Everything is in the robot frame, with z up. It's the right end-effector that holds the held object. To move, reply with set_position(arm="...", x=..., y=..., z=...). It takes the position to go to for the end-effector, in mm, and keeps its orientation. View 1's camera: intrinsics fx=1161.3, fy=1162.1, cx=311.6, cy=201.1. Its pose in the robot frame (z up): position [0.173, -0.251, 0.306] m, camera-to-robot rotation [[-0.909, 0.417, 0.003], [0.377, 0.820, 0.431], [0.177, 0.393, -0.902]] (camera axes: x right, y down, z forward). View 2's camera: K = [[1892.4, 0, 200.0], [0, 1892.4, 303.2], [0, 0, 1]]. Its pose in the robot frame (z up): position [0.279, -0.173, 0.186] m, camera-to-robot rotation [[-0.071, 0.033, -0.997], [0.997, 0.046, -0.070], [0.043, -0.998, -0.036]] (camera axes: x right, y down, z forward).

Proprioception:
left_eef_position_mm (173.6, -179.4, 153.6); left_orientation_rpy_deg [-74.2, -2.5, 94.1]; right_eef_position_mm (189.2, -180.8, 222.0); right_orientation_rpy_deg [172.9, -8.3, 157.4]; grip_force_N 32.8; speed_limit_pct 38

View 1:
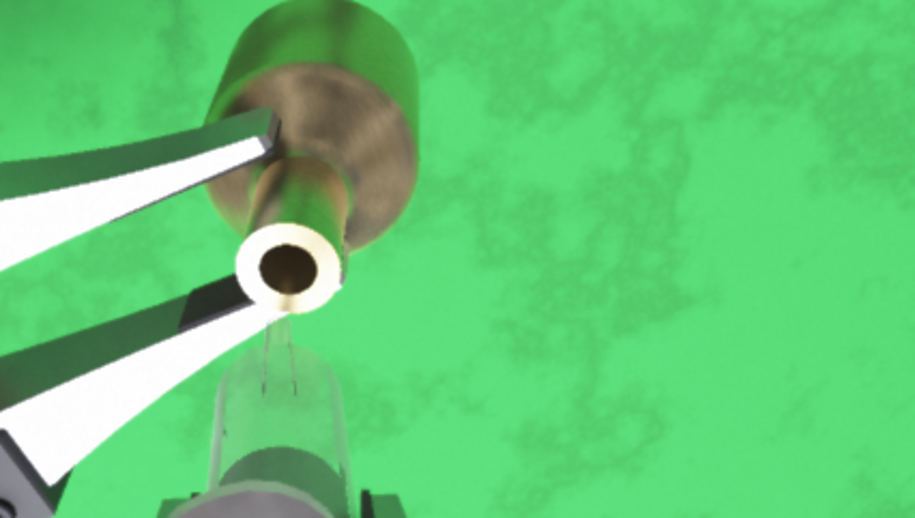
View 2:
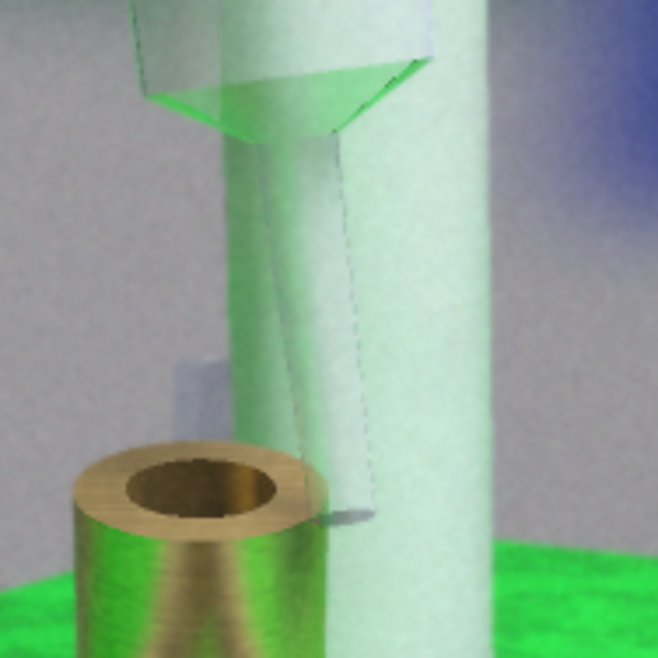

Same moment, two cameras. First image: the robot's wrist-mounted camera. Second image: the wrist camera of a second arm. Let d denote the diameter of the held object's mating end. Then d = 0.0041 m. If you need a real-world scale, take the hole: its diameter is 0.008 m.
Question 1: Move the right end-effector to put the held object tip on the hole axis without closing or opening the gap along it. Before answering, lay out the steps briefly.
Now at (189.2, -180.8, 222.0)
Move by (-4.4, -7.5, 1.0)
x: 189.2 - 4.4 = 184.8
y: -180.8 - 7.5 = -188.3
z: 222.0 + 1.0 = 223.0
Final answer: set_position(arm="right", x=184.8, y=-188.3, z=223.0)
